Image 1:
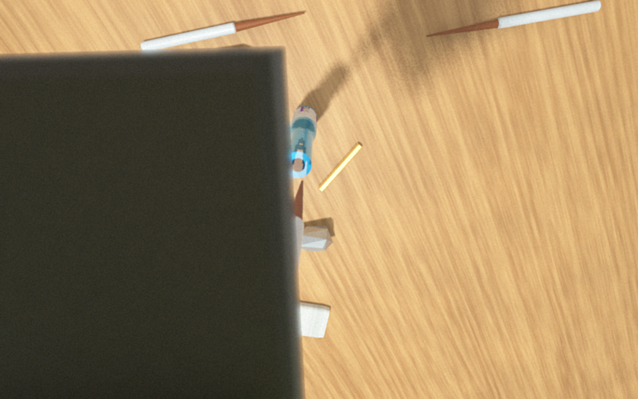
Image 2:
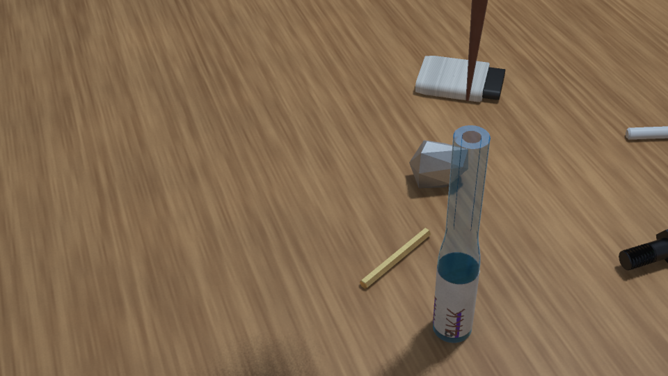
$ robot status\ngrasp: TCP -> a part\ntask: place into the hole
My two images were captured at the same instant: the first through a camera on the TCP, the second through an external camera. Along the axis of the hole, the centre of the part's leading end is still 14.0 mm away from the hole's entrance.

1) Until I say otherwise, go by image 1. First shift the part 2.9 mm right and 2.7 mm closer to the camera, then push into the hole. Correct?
No. That move goes the wrong way. Swing the part's rear end 3.3 degrees farther from the camera, pivoting on its tip. Move the part 2.9 mm left and 2.7 mm closer to the camera. Then push it straight in.
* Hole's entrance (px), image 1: (297, 165)
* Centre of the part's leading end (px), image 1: (302, 181)
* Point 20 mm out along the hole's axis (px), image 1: (295, 179)
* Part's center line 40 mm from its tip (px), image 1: (295, 215)
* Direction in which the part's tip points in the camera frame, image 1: [0.01, -0.34, 0.94]
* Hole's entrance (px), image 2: (471, 136)
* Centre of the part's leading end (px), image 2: (467, 100)
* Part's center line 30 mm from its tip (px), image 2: (476, 29)
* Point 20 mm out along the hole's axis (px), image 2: (476, 91)
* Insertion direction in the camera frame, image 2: [0.04, 0.73, 0.68]
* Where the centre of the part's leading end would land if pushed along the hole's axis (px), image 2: (464, 131)
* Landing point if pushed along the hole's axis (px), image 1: (303, 171)

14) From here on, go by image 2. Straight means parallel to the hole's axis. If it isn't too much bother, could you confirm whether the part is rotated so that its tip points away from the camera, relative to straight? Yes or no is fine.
Yes

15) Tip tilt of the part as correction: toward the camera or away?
As correction, the tip should be tilted 3.4° toward the camera.

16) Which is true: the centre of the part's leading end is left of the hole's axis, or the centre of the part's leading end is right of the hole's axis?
Left

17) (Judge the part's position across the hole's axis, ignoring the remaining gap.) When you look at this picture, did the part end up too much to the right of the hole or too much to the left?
left
